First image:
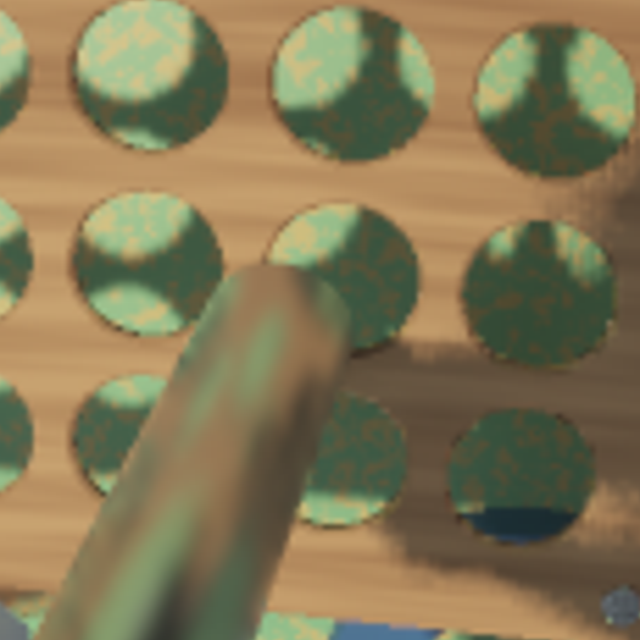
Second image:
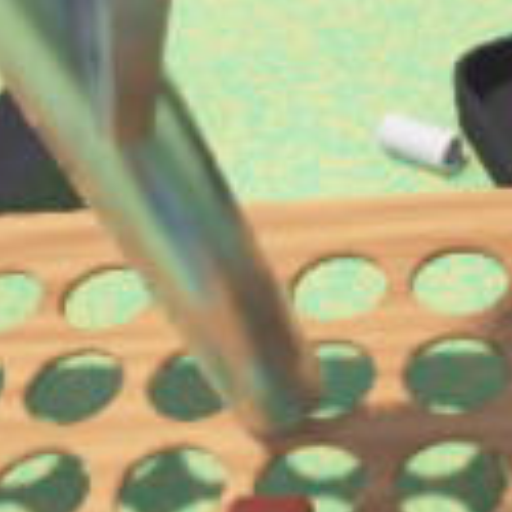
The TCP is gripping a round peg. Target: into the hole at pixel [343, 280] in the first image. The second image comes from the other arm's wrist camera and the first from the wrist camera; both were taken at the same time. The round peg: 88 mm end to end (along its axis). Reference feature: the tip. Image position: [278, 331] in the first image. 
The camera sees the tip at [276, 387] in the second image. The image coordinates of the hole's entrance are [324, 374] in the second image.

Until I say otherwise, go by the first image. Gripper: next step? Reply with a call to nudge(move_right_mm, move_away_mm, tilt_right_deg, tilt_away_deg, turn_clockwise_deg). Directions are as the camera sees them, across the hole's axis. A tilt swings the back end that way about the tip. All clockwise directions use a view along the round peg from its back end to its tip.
nudge(4.8, -6.3, 2, -11, 0)
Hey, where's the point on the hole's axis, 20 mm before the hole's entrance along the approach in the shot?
[329, 333]
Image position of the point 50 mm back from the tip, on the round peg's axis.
[160, 607]
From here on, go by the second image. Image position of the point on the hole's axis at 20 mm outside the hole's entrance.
[299, 282]
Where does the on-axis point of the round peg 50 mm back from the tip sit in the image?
[143, 165]
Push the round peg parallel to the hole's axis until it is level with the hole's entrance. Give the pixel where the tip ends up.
[281, 401]
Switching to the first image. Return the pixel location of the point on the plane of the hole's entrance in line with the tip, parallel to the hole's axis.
[281, 322]
